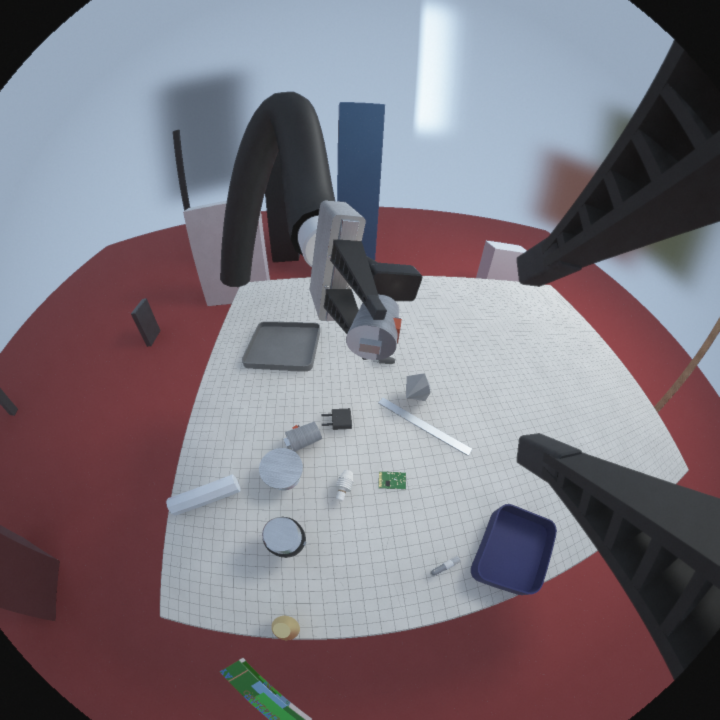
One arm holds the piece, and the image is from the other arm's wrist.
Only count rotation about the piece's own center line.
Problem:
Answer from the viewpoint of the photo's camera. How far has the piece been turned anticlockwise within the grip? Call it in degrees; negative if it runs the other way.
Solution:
8
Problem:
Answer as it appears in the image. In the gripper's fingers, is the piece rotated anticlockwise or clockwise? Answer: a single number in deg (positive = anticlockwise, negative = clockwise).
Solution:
8
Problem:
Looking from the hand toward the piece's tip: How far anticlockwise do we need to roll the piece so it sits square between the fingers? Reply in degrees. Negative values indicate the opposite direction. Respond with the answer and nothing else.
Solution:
8
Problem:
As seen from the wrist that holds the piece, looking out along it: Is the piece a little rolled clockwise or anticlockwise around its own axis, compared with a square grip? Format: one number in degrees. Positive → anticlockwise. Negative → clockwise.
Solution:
-8
